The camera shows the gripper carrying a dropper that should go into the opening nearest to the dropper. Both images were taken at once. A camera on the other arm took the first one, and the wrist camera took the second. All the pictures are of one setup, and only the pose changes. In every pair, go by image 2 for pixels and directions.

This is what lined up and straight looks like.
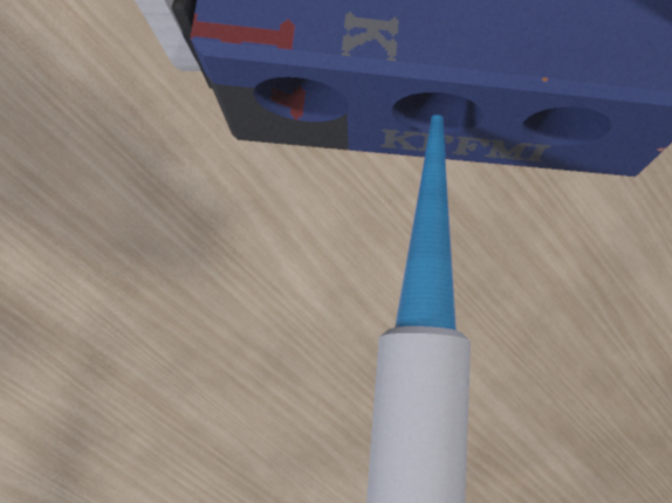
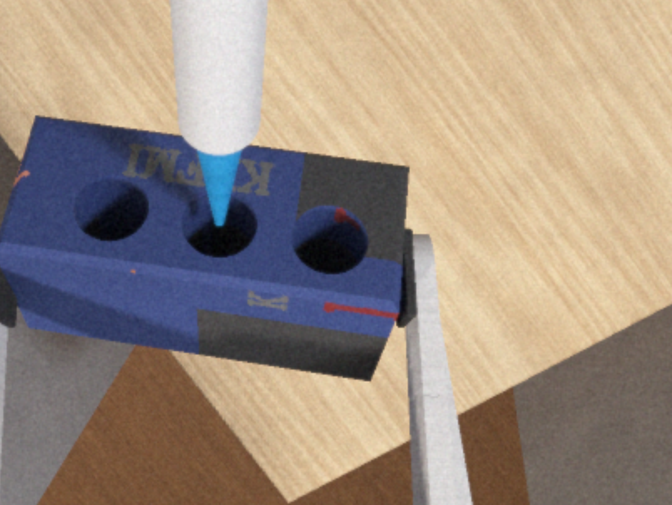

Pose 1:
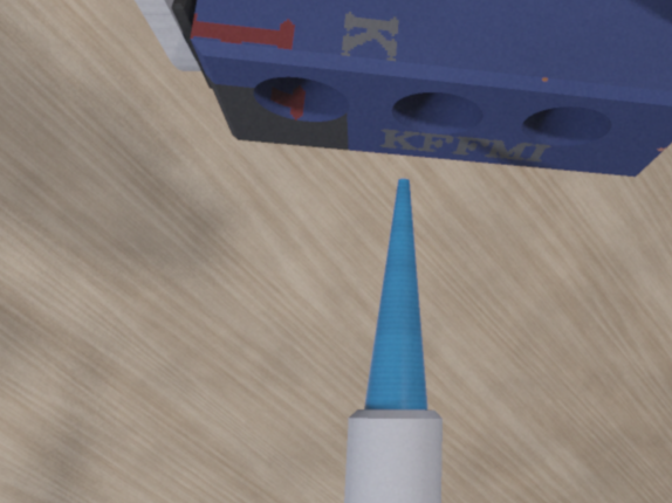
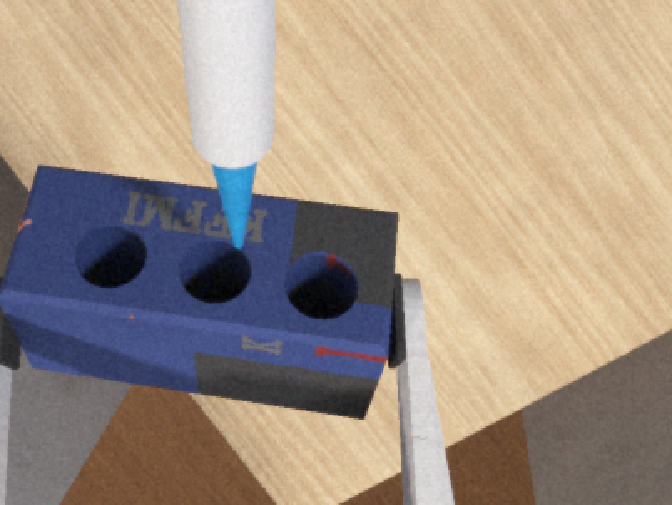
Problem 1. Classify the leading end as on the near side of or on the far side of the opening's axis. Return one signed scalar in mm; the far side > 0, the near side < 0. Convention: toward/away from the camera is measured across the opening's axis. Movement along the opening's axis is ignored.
-0.2
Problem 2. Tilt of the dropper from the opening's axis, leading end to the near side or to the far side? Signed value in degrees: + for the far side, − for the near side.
-2
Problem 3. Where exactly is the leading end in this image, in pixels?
(238, 244)
